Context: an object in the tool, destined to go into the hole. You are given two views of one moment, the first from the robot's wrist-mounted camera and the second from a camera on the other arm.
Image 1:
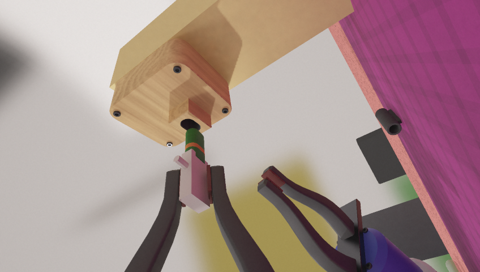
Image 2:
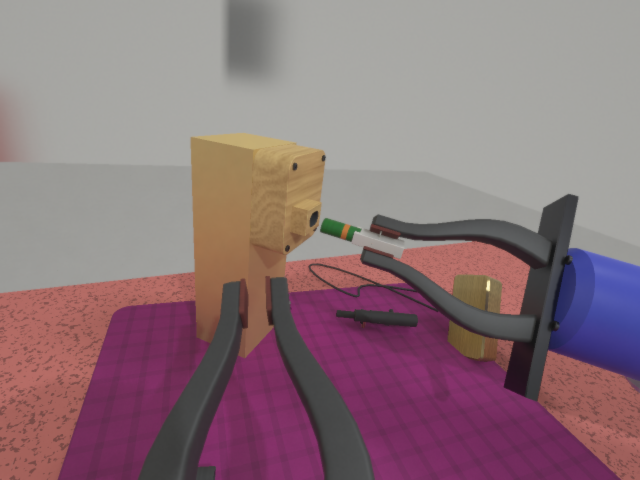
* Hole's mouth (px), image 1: (190, 125)
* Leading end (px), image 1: (195, 135)
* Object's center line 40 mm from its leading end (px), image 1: (195, 188)
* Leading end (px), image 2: (322, 224)
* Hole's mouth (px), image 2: (314, 218)
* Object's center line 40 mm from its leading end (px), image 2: (387, 245)
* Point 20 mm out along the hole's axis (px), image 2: (344, 226)
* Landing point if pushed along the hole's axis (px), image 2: (312, 222)
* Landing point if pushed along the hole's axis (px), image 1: (194, 126)
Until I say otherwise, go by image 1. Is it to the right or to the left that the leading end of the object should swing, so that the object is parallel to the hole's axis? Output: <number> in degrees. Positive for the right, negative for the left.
-1
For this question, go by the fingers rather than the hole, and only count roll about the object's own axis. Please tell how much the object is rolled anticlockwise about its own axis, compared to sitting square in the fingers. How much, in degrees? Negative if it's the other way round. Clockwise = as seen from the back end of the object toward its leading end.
31
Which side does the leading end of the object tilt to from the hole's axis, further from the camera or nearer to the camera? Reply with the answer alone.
Further
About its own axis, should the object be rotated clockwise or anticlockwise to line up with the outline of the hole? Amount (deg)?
Anticlockwise, 5 degrees
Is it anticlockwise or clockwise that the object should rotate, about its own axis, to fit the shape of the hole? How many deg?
Anticlockwise, 5 degrees
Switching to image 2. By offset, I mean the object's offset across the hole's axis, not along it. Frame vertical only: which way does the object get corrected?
Toward the top
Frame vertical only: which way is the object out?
Toward the bottom
